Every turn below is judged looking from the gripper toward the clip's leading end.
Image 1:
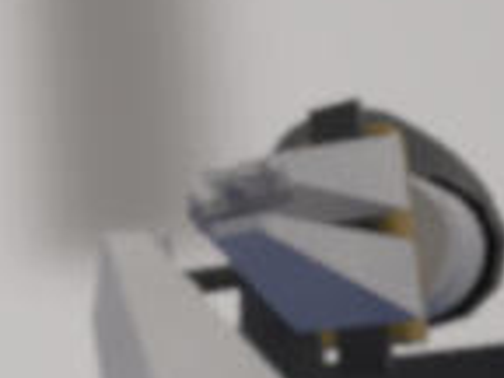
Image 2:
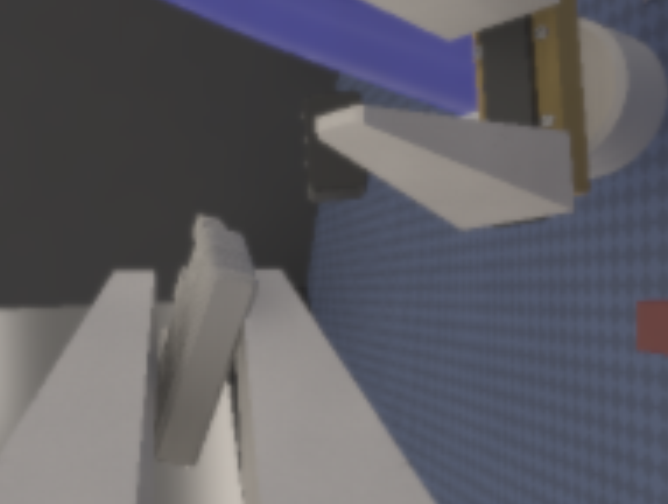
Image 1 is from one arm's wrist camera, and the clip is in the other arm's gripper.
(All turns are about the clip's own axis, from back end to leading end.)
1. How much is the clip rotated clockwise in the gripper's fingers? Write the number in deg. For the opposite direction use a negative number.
+17
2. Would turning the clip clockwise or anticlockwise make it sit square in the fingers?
Anticlockwise
